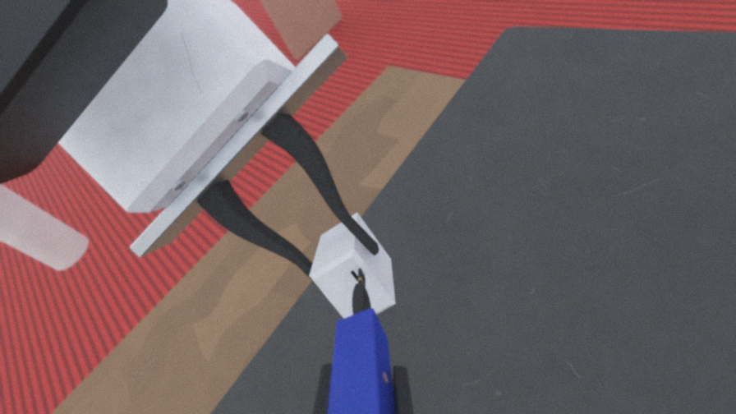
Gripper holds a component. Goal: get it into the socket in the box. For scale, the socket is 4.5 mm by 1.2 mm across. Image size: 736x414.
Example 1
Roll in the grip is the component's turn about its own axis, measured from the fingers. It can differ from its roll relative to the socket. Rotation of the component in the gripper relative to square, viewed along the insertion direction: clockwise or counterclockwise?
Counterclockwise
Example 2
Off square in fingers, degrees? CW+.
-24°
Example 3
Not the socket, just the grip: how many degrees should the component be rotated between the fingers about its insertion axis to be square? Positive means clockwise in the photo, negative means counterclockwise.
24°
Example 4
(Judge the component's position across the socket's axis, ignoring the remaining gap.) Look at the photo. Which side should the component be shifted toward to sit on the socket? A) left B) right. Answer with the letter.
A
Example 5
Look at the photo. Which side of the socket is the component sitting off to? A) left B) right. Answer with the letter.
B
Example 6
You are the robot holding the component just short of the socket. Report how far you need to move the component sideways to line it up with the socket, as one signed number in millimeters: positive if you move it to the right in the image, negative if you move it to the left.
-2 mm
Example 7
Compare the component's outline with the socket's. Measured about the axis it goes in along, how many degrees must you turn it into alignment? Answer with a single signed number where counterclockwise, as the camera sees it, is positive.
+12 degrees
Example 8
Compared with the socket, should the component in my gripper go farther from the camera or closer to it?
It should go farther from the camera.
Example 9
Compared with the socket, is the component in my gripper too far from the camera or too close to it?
It's too close to the camera.
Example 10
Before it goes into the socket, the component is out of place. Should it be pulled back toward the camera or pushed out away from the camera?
Pushed out
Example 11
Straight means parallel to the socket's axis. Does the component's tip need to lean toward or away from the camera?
It needs to lean toward the camera.
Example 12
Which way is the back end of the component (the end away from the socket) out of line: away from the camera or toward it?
Toward it
